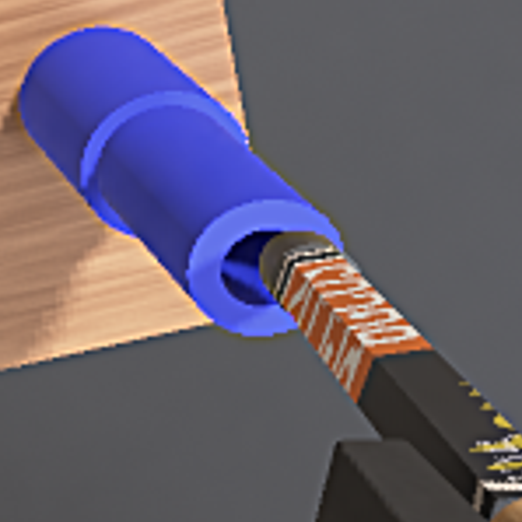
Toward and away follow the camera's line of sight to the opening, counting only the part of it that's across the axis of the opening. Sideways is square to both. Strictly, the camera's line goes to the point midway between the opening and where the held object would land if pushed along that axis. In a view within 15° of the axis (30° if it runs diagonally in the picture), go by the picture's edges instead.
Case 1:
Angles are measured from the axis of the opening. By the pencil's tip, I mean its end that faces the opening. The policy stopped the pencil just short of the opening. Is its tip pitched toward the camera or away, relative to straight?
Its tip is pitched away from the camera.
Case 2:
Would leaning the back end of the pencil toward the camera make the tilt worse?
Yes
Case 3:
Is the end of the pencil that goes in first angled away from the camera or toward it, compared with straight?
away
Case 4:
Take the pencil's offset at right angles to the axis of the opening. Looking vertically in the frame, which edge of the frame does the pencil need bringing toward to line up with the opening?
The bottom edge
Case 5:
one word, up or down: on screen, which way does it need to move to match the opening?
down
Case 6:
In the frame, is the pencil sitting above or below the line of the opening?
Above
